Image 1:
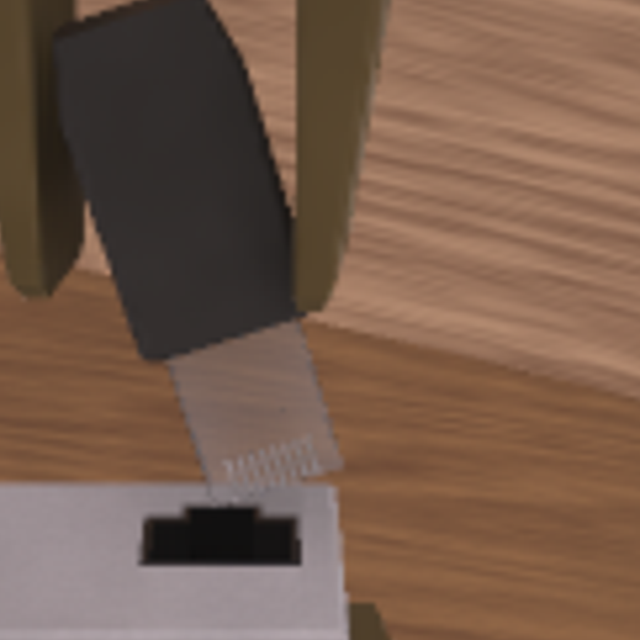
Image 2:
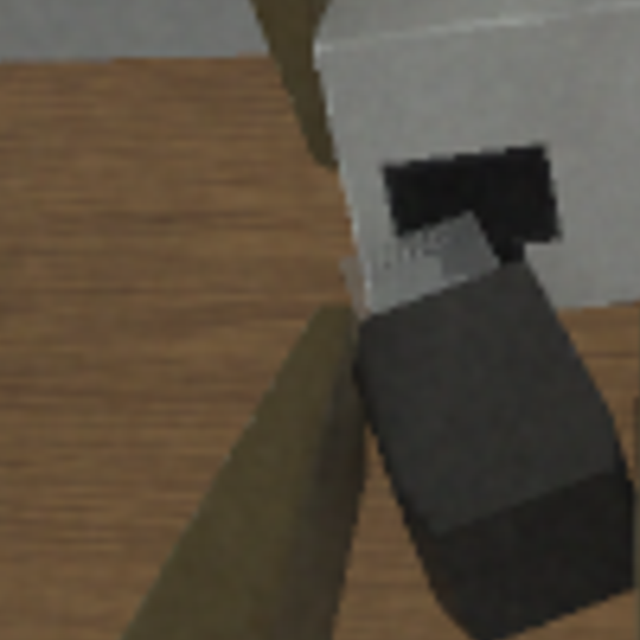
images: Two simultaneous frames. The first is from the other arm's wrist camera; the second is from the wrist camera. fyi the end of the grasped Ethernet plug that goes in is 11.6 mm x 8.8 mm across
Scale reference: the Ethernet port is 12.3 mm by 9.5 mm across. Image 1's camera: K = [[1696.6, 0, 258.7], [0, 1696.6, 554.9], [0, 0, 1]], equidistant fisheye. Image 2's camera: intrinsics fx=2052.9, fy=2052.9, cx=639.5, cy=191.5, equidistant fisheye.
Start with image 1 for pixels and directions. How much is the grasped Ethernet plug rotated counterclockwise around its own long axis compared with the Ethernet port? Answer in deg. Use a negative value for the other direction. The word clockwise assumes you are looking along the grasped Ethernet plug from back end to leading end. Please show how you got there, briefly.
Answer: Across its leading end, its midline runs from (212, 495) to (338, 455)
Matched to the Ethernet port, that would run from (212, 492) to (339, 458)
So it's rolled about 7° counterclockwise
=> 7

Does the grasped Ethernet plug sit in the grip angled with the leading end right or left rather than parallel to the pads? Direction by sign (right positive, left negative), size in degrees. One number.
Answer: 17

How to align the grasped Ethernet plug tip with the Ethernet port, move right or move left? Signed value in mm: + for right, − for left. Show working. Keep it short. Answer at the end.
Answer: Leading end at (275, 475), Ethernet port at (220, 540)
Gap along the axis ≈ 4.8 mm
Pushed straight in, it lands at (275, 523)
Its miss has a component of 54.8 px right
Scale that way ≈ 11.34 px/mm
Offset = 54.8 / 11.34 = 4.8 mm
=> -4.8

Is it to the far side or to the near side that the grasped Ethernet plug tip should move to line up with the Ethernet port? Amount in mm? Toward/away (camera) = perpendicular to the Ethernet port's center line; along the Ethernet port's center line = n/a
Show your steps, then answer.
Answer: Image 1: leading end at (275, 475), Ethernet port at (220, 540)
Image 2: leading end at (416, 268), Ethernet port at (472, 202)
Let g be the gap along the axis, d the offset away from image 1's camera, and s the offset to the right in image 1
s ≈ 4.8 mm
In image 1 it looks 5.6 mm out along the axis: 0.88 g + 0.48 d - 0.01 s = 5.6
In image 2 it looks 6.1 mm out along the axis: 0.44 g + 0.85 d + 0.3 s = 6.1
Solving: g = 4.8 mm, d = 3.0 mm
=> near side, 3.0 mm

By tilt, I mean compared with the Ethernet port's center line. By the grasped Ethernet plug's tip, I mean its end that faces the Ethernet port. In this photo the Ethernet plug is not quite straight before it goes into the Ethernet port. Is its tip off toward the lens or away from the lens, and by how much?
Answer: Toward the lens, 3°

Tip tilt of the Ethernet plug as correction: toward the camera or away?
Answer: As correction, the tip should be tilted 3° away from the camera.
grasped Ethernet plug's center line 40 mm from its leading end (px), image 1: (135, 39)
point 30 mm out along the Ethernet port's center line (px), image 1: (217, 210)
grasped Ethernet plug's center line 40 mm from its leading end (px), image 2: (535, 539)
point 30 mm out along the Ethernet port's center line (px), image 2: (440, 386)
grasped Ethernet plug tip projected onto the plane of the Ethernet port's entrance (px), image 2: (422, 242)
